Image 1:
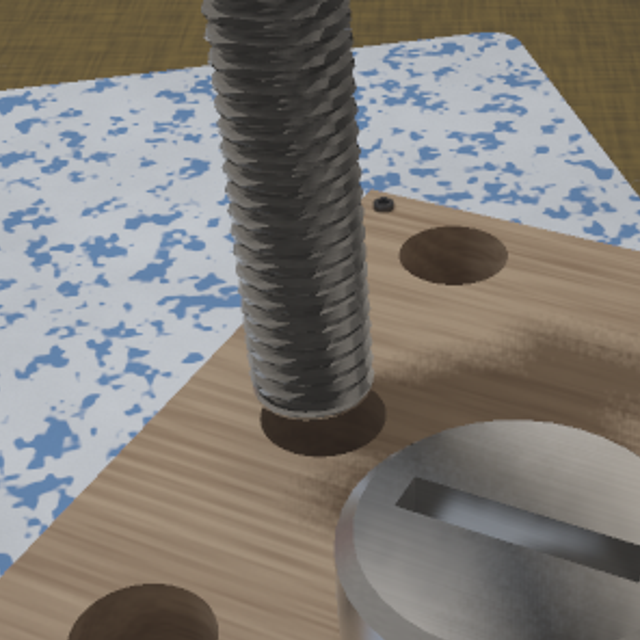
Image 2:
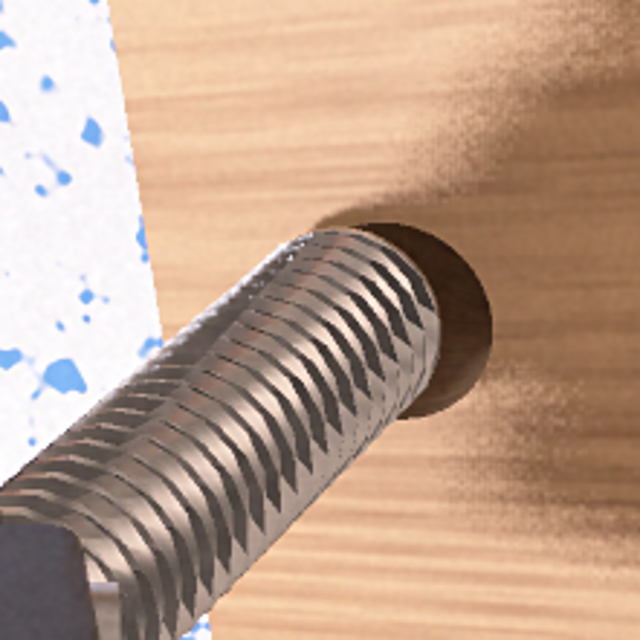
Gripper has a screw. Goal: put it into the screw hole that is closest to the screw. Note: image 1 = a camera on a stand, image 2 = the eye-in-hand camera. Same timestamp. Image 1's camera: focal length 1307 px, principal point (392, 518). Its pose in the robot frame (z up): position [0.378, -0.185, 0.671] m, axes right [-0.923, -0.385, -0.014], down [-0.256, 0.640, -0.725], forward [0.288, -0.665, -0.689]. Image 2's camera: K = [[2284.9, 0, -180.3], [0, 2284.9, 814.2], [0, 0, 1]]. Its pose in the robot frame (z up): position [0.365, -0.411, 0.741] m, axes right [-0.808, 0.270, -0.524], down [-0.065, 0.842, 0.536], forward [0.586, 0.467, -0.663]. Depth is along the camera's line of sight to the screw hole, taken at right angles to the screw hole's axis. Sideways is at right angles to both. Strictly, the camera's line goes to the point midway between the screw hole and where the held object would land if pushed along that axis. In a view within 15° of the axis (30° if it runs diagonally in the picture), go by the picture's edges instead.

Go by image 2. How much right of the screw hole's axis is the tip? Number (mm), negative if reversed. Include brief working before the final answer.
Tip at (348, 321), screw hole at (389, 323)
Gap along the axis ≈ 3.9 mm
Pushed straight in, it lands at (363, 305)
Its miss has a component of 31.5 px left
Scale that way ≈ 10.19 px/mm
Offset = 31.5 / 10.19 = 3.1 mm
=> -3.1
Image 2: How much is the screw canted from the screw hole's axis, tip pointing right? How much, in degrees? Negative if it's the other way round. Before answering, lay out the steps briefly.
Tip at (348, 321)
50 mm back along its center line: (105, 550)
If it were straight, that would be at (124, 558)
The difference has a component of 20.2 px left
At about 12.08 px/mm, that's 20.2 / 12.08 = 1.7 mm
Its back end leans asin(1.7 / 50) = 2° that way, so its tip points right
=> 2
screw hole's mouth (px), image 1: (323, 415)
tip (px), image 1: (313, 386)
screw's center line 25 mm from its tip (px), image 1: (300, 249)
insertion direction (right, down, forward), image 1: [0.01, 0.72, 0.69]
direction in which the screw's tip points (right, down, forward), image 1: [0.04, 0.74, 0.67]
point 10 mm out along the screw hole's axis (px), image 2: (352, 364)
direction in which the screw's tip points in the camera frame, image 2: [0.55, -0.52, 0.65]
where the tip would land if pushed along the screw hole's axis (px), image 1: (314, 404)
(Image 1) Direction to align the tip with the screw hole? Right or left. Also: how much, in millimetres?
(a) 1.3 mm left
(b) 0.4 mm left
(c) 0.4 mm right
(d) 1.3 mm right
d
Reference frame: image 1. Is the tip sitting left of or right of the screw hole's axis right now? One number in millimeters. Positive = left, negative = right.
1.3
